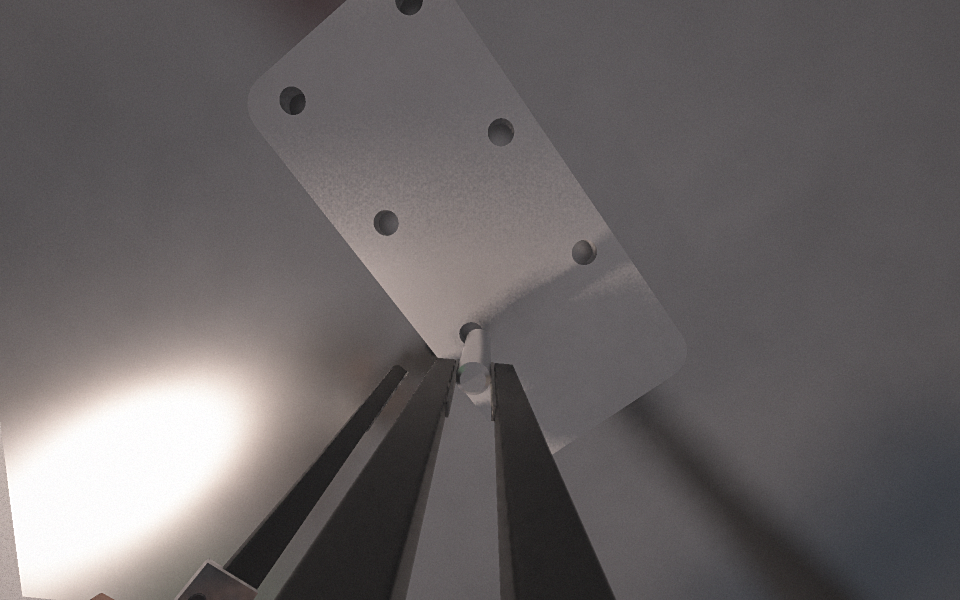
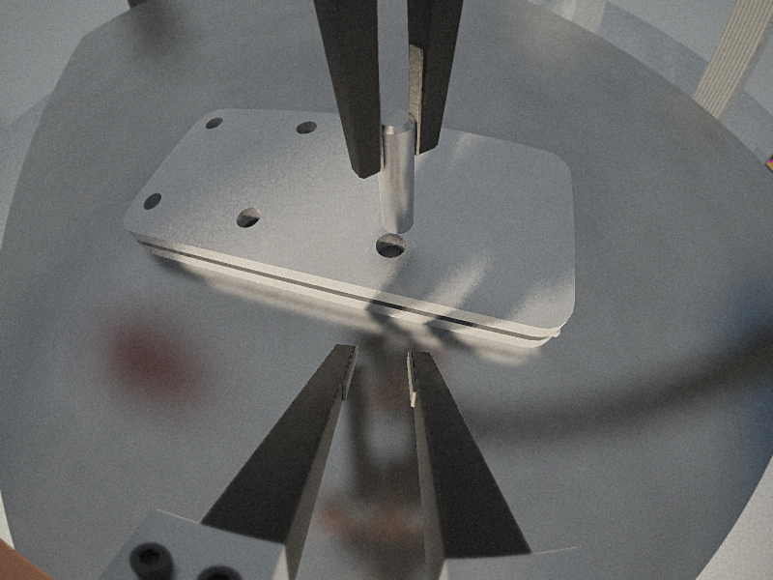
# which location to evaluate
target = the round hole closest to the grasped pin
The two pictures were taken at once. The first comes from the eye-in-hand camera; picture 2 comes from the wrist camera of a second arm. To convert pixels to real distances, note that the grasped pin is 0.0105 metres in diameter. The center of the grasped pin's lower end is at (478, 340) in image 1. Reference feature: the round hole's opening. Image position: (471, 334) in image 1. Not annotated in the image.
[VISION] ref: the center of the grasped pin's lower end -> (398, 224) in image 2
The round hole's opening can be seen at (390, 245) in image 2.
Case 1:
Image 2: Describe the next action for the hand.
Move the grasped pin 2.8 mm left and 2.0 mm to the near side. Then guide it straight in.
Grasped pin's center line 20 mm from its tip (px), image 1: (476, 355)
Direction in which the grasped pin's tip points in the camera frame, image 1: [0.04, -0.16, 0.99]
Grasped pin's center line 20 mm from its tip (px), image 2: (396, 182)
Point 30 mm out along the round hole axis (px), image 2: (388, 186)
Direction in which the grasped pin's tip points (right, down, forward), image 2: [0.05, 0.47, 0.88]
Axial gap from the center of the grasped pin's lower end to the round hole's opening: 9.7 mm
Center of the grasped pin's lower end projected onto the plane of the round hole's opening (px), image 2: (398, 240)
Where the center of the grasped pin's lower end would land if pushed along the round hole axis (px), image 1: (479, 334)
